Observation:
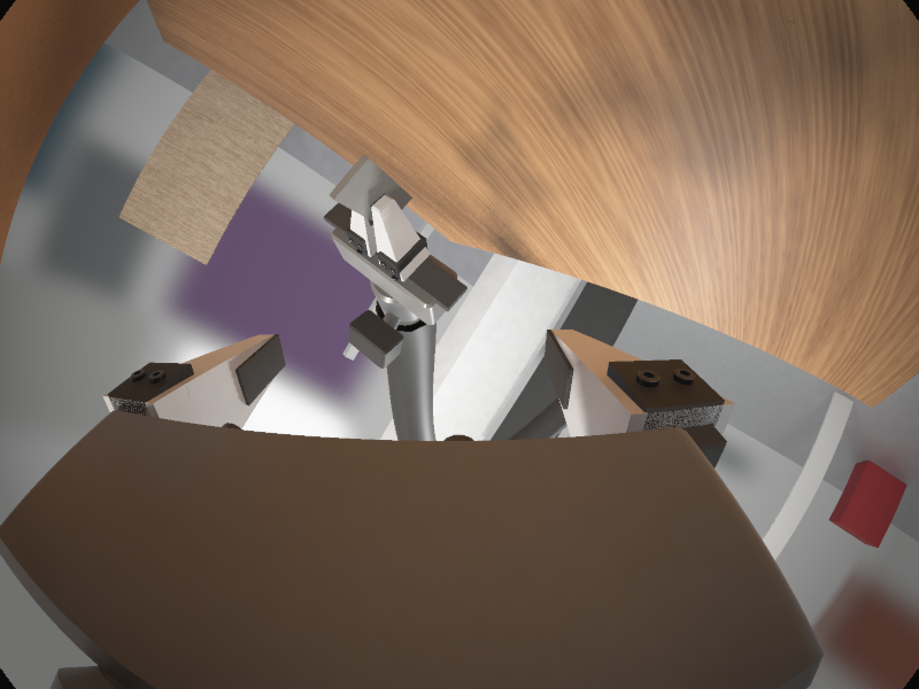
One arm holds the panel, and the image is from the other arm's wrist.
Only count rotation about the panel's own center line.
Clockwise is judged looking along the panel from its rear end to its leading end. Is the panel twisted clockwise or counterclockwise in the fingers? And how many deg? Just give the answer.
6.9° counterclockwise

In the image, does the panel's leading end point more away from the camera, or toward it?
toward

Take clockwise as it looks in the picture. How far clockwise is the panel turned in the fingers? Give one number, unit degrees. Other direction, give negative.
6.9

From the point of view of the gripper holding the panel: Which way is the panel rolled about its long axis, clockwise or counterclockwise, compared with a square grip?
counterclockwise

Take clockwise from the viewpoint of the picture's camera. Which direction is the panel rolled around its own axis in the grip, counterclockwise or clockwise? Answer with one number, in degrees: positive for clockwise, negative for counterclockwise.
6.9
